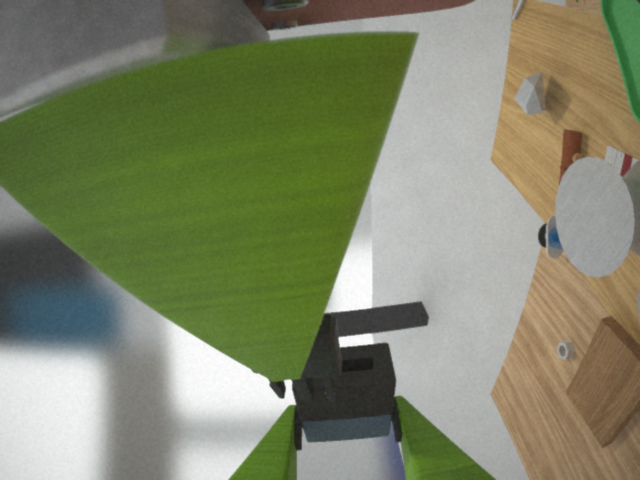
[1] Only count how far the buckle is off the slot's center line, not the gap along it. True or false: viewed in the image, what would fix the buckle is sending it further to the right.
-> True
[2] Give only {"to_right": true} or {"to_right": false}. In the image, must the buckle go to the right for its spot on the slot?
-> {"to_right": true}
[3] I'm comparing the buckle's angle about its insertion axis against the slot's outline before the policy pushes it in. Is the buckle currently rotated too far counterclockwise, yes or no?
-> No.
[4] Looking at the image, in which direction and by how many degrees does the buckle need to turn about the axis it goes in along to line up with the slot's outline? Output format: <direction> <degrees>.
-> counterclockwise 8
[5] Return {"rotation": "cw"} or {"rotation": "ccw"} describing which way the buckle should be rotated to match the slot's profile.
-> {"rotation": "ccw"}
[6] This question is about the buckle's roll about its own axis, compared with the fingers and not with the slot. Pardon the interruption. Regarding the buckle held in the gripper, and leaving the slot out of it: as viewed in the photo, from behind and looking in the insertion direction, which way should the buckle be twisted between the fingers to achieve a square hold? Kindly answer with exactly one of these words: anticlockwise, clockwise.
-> anticlockwise
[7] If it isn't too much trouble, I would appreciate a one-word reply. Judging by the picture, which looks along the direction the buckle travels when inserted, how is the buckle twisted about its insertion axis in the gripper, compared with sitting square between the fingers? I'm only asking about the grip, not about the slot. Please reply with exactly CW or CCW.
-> CW
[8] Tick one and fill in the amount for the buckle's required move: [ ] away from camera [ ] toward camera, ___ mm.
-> Away from camera, 11.0 mm
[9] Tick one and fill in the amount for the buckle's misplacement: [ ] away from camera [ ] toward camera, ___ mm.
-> Toward camera, 11.0 mm
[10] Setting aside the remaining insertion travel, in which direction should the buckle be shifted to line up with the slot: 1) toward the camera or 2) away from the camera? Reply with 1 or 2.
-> 2
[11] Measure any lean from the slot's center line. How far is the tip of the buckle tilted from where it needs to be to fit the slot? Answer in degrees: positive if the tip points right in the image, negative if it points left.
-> +3°
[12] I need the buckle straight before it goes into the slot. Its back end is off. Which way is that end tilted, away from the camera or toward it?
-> Toward the camera.
